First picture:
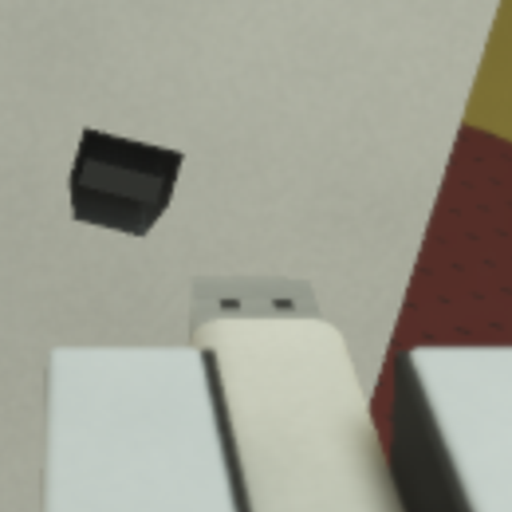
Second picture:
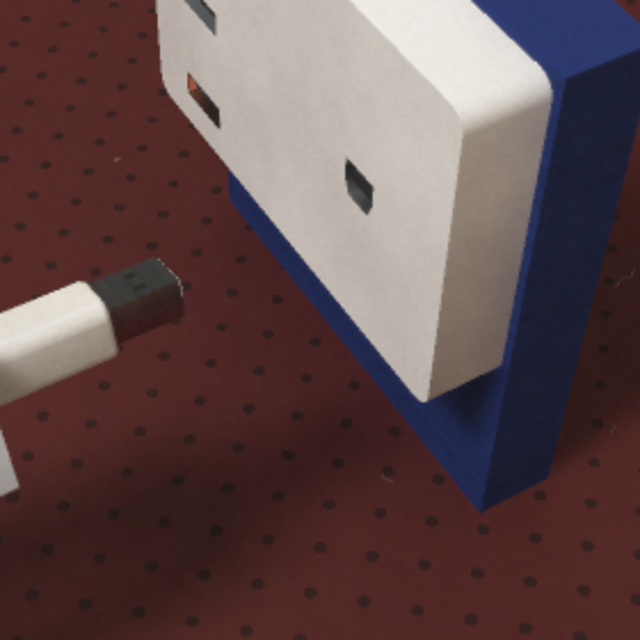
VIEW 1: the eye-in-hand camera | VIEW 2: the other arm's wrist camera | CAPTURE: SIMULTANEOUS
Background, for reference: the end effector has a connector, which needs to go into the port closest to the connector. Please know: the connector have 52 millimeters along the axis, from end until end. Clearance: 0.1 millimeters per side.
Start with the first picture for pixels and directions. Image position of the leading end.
(247, 328)
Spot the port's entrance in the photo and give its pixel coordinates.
(121, 184)
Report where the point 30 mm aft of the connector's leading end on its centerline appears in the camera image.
(292, 495)
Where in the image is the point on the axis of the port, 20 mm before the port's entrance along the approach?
(134, 262)
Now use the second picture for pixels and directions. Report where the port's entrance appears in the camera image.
(358, 188)
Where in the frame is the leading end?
(172, 287)
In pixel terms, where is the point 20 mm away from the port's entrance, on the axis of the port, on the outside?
(251, 232)
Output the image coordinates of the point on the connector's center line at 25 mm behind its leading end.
(19, 351)
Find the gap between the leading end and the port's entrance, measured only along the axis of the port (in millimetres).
37.2 mm
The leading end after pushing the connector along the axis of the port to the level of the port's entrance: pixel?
(380, 200)
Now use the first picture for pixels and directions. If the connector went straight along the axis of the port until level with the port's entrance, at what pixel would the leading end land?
(206, 174)
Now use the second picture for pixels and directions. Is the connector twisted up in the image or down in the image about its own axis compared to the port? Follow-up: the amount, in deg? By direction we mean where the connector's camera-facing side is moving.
Up, 15°
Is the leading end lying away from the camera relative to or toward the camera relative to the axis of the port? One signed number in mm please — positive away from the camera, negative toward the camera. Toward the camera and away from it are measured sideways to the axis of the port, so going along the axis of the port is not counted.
-6.0
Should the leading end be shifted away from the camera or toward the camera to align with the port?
Away
